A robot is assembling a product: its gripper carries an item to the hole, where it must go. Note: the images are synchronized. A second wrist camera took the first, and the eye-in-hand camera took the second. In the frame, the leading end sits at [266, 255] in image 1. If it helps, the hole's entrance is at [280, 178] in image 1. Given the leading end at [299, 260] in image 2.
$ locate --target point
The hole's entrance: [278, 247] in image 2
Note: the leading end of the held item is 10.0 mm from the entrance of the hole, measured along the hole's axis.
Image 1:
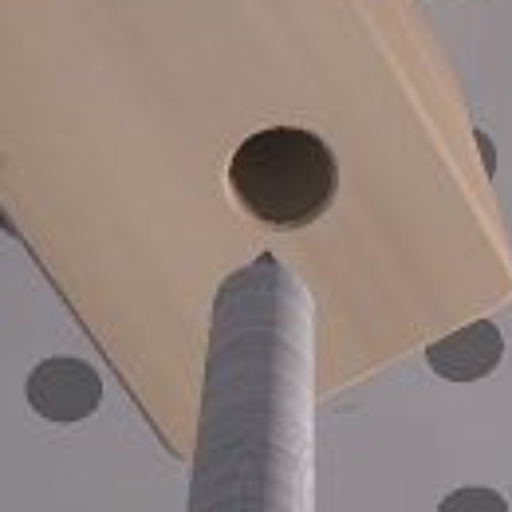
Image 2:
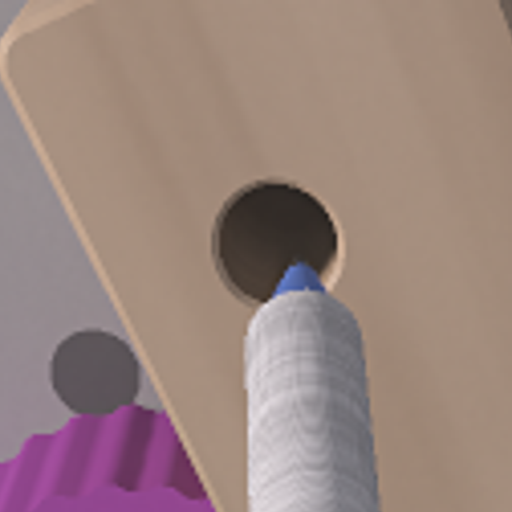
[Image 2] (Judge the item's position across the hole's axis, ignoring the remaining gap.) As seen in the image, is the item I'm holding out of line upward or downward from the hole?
upward
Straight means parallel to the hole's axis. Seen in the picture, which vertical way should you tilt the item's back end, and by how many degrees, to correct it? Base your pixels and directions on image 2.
Up, 8°
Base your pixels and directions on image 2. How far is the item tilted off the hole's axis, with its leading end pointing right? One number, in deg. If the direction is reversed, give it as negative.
-3
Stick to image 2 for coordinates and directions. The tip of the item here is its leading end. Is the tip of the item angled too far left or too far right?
Too far left
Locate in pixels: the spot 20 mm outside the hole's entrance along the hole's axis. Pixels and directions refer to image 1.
[295, 289]
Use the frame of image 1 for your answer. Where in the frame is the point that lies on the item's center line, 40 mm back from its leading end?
[253, 458]
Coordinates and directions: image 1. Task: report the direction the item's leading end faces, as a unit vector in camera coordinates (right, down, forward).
[0.04, -0.42, 0.91]
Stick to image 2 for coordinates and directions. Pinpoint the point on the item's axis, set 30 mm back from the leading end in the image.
[312, 477]
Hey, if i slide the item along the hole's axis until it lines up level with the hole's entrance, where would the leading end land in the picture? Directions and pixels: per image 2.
[303, 221]
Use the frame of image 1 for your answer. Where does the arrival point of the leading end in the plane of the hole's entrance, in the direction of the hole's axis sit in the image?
[260, 201]
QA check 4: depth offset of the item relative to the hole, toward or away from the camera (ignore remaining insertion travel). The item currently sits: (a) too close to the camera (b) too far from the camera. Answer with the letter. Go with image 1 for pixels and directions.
b
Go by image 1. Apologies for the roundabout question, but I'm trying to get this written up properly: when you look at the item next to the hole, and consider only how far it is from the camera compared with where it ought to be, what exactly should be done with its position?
Move it closer to the camera
